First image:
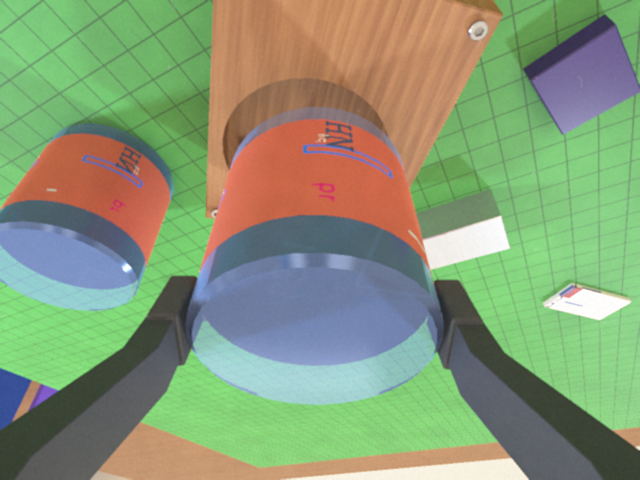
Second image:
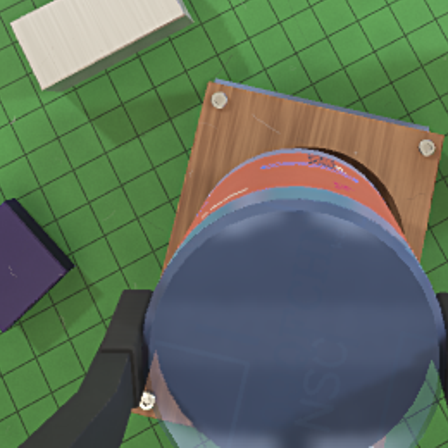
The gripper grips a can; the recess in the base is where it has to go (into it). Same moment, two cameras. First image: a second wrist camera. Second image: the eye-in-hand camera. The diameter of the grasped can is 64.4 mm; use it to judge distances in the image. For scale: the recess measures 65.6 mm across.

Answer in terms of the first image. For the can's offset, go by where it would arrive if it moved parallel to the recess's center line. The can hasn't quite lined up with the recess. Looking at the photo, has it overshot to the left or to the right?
It has overshot to the right.

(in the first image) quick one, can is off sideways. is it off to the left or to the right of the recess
to the right

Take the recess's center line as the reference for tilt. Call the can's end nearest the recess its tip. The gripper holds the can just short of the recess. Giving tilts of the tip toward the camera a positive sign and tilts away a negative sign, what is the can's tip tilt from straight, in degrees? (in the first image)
-6.3°

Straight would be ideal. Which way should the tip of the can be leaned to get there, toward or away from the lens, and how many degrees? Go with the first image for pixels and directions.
Toward the lens, 6.3°

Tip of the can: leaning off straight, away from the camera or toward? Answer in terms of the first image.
Away

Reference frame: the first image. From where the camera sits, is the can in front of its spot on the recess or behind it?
behind
